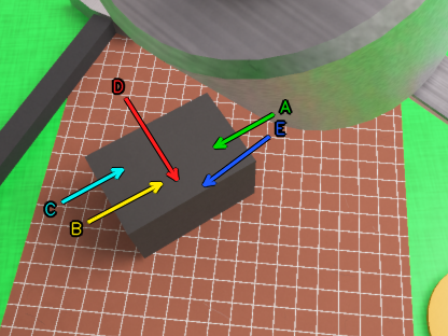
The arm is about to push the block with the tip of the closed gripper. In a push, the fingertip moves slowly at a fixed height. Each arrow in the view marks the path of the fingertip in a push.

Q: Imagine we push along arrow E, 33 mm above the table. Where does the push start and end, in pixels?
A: From [268, 137] to [204, 184]

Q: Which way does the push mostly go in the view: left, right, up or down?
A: left

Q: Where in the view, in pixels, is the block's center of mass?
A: [175, 176]

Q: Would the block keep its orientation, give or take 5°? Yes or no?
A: No
